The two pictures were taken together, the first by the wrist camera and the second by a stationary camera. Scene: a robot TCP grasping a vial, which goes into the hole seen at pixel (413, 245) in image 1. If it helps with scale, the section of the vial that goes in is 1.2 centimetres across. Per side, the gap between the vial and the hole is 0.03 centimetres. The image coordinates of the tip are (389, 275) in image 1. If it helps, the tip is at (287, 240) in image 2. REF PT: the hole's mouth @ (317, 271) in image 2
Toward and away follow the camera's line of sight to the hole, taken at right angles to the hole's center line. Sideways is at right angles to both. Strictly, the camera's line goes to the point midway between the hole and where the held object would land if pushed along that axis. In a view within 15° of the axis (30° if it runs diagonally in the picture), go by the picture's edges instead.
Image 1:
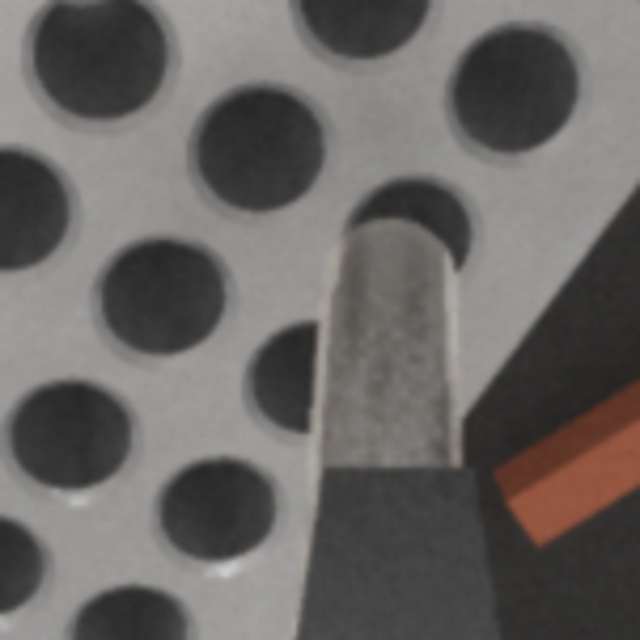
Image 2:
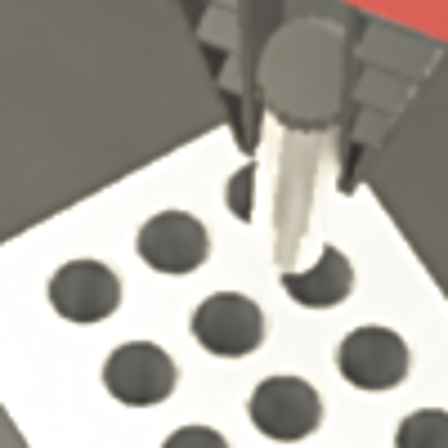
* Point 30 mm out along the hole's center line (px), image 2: (335, 191)
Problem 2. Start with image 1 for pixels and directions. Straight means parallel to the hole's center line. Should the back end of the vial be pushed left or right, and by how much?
Right, 10°
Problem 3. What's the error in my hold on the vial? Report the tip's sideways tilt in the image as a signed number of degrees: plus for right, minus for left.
10°
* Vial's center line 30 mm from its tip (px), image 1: (386, 436)
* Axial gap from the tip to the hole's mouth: 18 mm
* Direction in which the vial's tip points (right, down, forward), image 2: [0.03, 0.12, 0.99]
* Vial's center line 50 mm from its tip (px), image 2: (300, 148)
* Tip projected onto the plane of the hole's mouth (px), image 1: (357, 200)
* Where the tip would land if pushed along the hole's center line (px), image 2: (278, 287)
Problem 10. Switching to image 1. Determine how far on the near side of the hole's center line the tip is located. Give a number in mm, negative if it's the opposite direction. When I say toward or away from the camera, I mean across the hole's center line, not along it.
7
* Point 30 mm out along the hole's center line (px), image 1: (474, 376)
